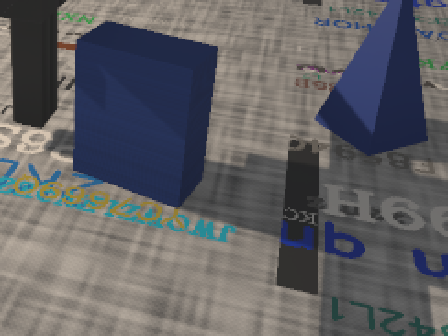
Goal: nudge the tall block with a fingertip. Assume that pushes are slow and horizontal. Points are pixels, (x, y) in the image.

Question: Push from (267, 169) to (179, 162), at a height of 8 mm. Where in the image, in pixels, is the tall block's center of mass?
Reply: (141, 112)

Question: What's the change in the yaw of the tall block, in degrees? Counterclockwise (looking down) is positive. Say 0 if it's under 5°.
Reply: 0
